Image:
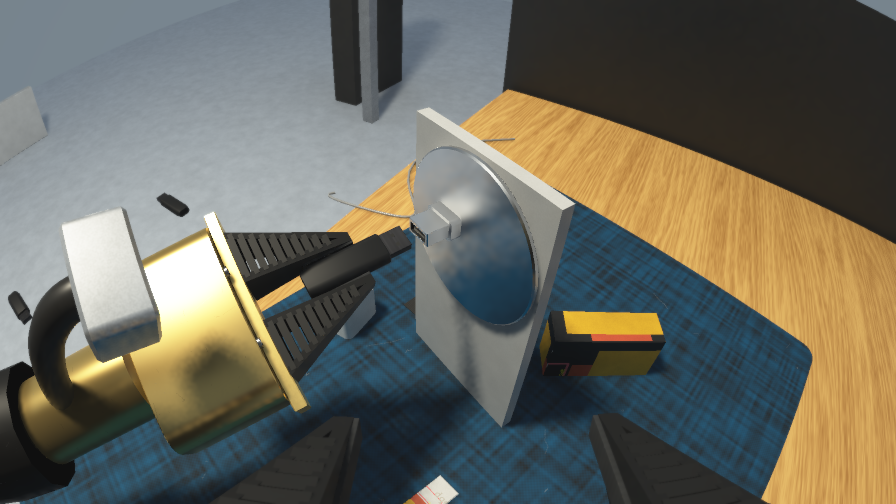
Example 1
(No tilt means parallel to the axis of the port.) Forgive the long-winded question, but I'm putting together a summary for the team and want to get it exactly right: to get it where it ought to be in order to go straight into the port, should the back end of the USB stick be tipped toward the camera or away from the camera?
Toward

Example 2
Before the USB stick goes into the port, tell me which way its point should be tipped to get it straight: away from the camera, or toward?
Away

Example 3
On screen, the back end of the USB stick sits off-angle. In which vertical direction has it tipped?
Down

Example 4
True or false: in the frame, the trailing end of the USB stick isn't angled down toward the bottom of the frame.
False

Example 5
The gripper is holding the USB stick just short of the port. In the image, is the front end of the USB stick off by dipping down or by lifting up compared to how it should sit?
up

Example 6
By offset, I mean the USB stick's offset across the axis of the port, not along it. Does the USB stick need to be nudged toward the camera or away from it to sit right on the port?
Away from it

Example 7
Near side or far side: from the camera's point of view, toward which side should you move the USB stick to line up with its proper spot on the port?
Far side

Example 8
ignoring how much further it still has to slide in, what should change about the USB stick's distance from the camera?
make it farther
